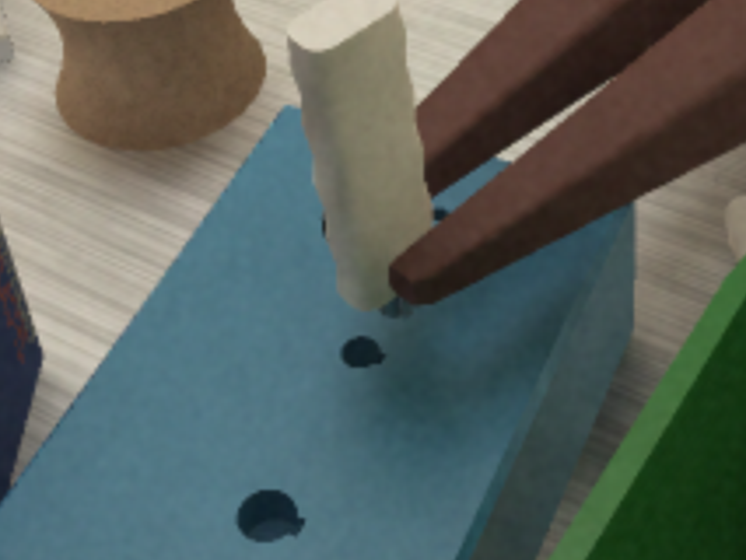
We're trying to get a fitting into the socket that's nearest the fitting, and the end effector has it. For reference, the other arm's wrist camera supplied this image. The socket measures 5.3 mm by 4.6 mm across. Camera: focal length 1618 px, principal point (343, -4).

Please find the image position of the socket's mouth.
(360, 352)
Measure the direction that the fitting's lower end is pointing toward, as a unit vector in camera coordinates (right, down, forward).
[0.14, 0.77, 0.62]
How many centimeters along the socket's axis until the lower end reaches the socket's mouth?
0.82 cm
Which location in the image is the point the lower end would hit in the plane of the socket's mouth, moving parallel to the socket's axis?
(399, 351)
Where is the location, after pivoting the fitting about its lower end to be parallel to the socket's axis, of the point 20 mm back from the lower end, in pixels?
(378, 176)
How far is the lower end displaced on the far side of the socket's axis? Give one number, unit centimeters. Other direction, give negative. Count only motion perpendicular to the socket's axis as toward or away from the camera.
-0.07
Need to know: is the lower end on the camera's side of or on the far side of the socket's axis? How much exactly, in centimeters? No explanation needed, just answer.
0.07 cm to the camera's side
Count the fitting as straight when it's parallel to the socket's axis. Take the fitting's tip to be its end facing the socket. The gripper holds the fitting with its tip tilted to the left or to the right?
The tip is tilted to the right.
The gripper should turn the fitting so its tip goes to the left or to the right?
So the tip goes to the left.
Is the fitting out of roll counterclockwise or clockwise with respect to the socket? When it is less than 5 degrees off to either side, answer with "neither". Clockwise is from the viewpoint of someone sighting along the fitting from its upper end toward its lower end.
clockwise
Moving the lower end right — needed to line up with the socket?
no
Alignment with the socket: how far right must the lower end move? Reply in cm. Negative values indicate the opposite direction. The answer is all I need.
-0.45
